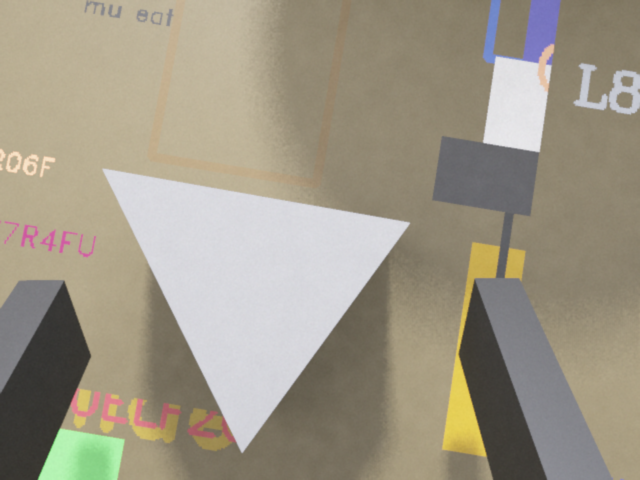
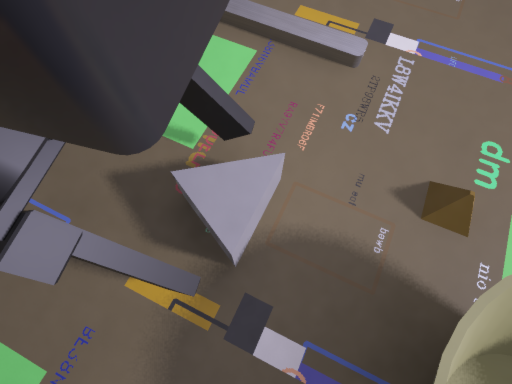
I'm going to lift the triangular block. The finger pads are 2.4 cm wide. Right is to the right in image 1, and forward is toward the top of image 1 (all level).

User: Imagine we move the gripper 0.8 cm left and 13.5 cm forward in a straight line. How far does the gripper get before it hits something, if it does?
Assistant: About 11.8 cm
